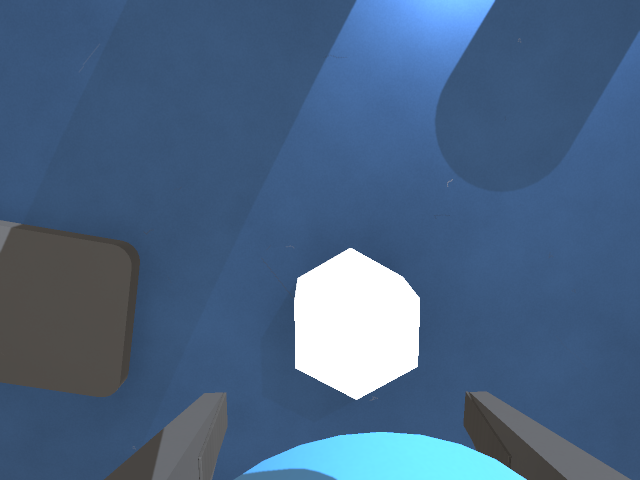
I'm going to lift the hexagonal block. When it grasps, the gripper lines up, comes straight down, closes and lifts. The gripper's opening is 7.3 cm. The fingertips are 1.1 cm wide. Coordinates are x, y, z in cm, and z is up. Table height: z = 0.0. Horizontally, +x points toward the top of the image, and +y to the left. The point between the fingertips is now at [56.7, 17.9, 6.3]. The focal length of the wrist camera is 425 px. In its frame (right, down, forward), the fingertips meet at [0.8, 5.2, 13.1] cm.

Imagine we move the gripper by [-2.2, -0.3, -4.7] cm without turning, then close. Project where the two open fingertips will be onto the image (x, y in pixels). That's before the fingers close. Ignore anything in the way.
[259, 394] and [431, 393]

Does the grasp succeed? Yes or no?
No
